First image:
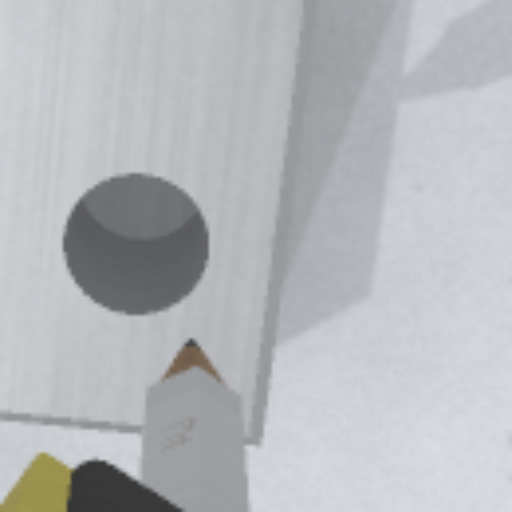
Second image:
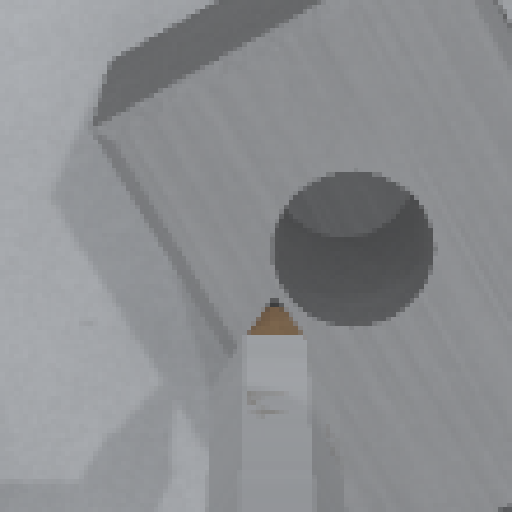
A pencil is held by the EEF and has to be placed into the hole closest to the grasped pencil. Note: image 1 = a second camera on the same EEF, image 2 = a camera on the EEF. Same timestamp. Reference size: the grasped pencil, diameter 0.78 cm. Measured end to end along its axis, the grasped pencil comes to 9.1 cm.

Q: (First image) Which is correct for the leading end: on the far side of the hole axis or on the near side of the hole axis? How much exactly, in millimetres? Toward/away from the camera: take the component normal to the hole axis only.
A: 4 mm to the far side
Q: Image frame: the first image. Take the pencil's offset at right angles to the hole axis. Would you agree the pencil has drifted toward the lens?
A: No
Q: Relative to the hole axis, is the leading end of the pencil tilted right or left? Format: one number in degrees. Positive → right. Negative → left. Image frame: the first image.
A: 0.0
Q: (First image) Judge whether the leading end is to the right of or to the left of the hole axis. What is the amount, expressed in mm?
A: 5 mm right
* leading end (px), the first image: (191, 343)
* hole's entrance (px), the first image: (136, 245)
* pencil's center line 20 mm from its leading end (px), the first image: (191, 432)
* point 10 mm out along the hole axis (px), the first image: (133, 278)
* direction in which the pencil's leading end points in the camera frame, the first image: [-0.04, -0.35, 0.93]
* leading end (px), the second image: (274, 304)
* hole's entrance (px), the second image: (353, 249)
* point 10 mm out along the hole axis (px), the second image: (357, 289)
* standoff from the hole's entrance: 15 mm
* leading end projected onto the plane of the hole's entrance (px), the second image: (274, 243)
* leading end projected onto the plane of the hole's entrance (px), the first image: (190, 289)
